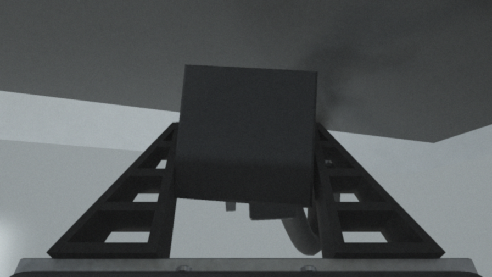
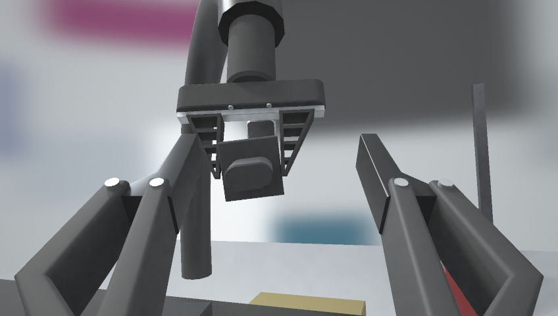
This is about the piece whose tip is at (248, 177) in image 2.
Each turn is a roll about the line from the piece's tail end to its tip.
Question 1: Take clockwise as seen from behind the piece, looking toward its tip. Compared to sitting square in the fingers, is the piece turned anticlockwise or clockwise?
clockwise
